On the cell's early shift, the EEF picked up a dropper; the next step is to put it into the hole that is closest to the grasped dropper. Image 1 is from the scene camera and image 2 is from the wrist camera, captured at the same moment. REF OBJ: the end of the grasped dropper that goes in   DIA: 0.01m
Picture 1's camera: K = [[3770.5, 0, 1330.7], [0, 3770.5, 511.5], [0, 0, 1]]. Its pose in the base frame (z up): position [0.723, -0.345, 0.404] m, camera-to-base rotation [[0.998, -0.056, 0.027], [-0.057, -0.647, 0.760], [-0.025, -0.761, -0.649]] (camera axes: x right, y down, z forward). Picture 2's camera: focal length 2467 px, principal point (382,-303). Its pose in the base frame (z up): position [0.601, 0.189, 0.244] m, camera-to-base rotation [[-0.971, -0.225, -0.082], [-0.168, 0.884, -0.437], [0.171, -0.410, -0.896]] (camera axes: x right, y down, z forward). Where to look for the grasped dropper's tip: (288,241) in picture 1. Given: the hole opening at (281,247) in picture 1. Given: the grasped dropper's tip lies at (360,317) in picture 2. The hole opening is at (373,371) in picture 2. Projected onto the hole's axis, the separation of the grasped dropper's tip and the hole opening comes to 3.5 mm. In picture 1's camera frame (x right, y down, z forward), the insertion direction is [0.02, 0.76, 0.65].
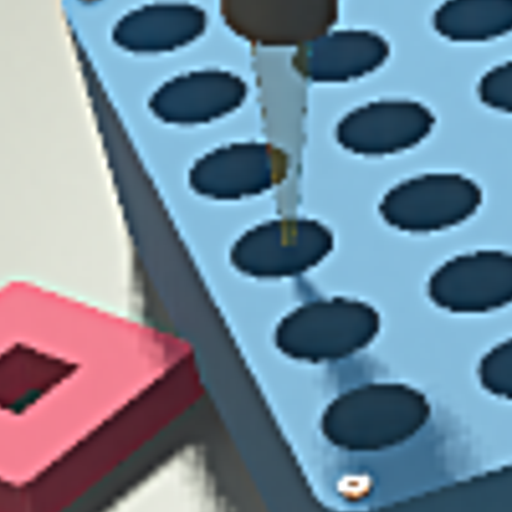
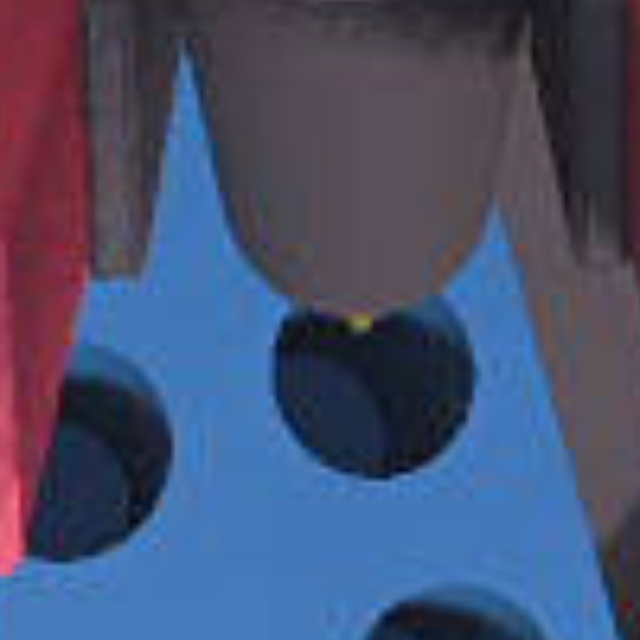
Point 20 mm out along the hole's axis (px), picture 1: (255,145)
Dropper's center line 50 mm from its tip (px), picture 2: (356,148)
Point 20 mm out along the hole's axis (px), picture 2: (420,325)
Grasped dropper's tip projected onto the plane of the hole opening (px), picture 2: (353,325)
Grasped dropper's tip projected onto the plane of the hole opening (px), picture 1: (293,259)
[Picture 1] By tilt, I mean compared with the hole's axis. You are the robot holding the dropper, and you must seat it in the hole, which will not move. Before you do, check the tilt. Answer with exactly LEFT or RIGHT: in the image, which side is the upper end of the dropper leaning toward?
RIGHT
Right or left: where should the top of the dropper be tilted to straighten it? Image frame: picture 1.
left
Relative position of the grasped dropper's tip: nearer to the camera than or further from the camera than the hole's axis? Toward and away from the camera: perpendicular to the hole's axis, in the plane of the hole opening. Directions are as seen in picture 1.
Nearer
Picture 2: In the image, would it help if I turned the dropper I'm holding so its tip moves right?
No
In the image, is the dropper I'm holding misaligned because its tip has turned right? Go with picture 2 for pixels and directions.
Yes
